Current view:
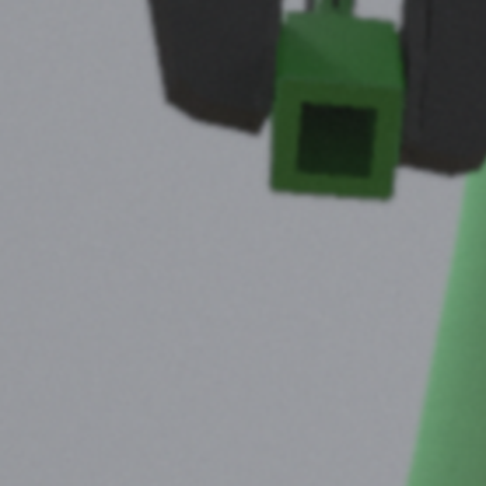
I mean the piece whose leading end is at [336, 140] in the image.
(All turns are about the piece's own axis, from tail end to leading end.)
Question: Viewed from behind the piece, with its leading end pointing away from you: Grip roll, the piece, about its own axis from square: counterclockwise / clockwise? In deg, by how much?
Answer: 10° clockwise
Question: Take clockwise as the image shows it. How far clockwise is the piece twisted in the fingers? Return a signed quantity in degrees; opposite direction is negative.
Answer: -10
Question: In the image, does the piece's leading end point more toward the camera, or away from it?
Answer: Toward
